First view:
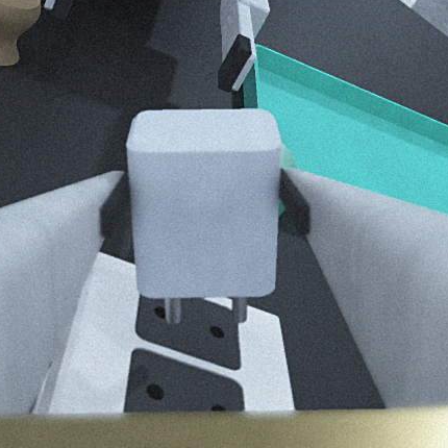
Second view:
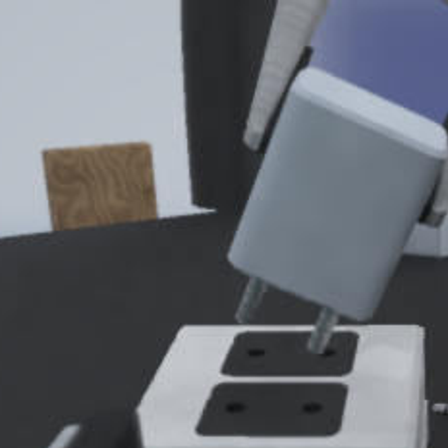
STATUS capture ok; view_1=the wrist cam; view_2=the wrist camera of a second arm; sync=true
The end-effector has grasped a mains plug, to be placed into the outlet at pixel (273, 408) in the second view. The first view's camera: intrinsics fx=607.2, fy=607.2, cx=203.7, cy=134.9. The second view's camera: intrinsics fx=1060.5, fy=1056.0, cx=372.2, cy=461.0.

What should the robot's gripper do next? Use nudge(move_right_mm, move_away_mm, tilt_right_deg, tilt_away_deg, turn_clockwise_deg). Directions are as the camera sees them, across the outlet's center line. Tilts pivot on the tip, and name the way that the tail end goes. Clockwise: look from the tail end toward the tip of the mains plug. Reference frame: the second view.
nudge(-2.9, -12.7, -25, 5, 0)
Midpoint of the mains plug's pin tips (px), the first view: (206, 320)
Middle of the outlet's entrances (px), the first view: (189, 322)
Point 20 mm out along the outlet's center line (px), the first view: (216, 275)
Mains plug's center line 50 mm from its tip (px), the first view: (204, 165)
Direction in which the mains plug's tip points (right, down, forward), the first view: [0.01, 0.91, 0.41]
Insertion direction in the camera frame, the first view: [-0.41, 0.83, 0.38]
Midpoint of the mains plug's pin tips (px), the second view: (279, 335)
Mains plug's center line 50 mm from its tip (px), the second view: (356, 153)
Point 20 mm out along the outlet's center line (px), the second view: (266, 334)
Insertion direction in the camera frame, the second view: [0.03, 0.85, 0.53]
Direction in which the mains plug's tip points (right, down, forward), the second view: [-0.39, 0.76, 0.51]
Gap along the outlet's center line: 13.4 mm
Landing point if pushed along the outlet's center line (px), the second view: (283, 383)
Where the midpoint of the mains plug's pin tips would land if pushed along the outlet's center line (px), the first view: (187, 352)
